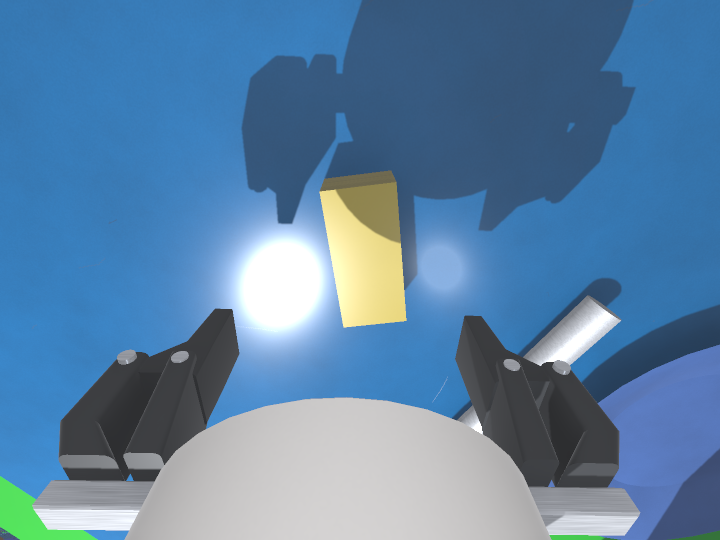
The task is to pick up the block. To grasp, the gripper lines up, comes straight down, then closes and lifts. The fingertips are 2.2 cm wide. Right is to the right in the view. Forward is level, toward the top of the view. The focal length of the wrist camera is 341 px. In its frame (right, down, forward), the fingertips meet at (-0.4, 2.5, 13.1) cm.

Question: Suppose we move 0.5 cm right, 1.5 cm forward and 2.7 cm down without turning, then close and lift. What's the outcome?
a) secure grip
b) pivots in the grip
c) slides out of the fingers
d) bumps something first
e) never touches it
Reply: e

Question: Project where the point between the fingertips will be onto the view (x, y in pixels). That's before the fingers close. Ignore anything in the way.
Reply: (362, 269)

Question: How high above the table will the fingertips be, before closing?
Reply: 2.9 cm
